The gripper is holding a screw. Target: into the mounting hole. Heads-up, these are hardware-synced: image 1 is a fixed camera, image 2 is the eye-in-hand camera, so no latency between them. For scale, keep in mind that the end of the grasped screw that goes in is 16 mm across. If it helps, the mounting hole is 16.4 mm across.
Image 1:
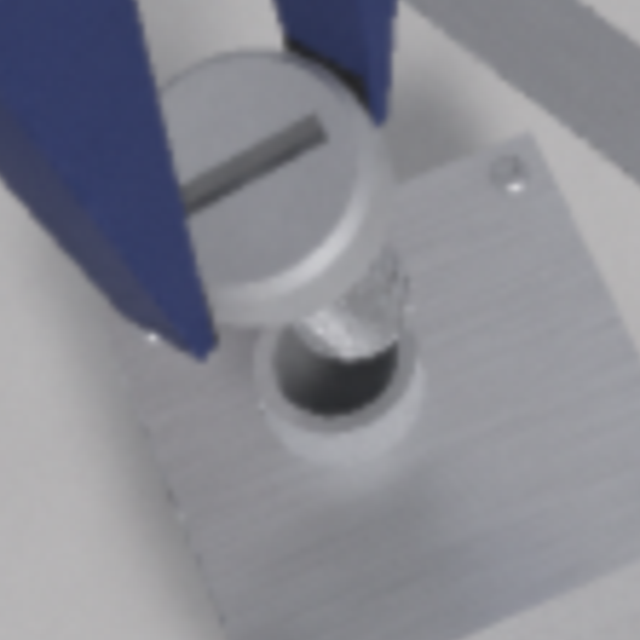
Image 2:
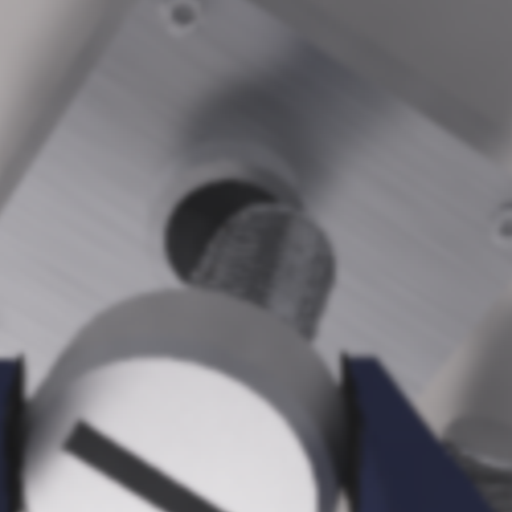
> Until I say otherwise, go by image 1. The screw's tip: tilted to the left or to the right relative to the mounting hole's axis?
right

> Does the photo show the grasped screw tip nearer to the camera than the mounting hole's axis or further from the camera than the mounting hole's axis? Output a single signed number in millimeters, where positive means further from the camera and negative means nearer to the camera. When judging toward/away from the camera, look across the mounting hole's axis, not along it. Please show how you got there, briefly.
Image 1: tip at [354, 301], mounting hole at [335, 358]
Image 2: tip at [274, 261], mounting hole at [228, 240]
Let g be the gap along the axis, d the offset away from image 1's camera, and s the offset to the right in image 1
s ≈ 4.2 mm
In image 1 it looks 6.3 mm out along the axis: 0.44 g + 0.9 d - 0.01 s = 6.3
In image 2 it looks 3.1 mm out along the axis: 0.34 g - 0.64 d + 0.69 s = 3.1
Solving: g = 7.2 mm, d = 3.5 mm
So: 3.5

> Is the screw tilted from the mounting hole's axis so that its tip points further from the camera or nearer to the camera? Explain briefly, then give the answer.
Tip at [354, 301]
50 mm back along its center line: [260, 191]
If it were straight, that would be at [308, 113]
The difference has a component of 58.8 px nearer to the camera
At about 7.43 px/mm, that's 58.8 / 7.43 = 7.9 mm
Its rear end leans asin(7.9 / 50) = 9° that way, so its tip points further from the camera
So: further
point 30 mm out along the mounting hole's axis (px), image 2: [235, 332]
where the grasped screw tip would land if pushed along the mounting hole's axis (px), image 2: [271, 241]
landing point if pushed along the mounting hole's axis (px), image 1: [360, 326]
